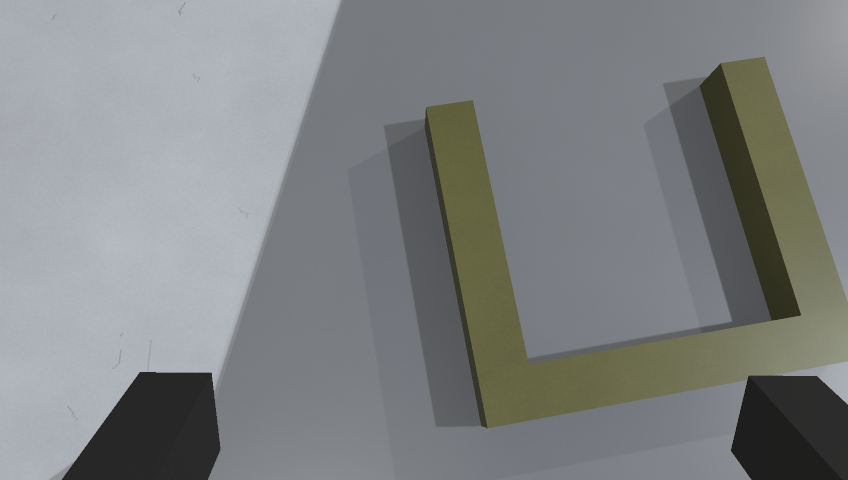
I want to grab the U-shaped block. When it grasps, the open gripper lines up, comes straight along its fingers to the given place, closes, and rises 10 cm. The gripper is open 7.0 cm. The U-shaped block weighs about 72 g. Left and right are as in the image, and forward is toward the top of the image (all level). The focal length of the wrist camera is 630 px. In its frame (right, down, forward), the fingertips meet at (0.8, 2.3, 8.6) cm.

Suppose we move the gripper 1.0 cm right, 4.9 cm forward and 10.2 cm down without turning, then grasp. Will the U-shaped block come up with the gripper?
No
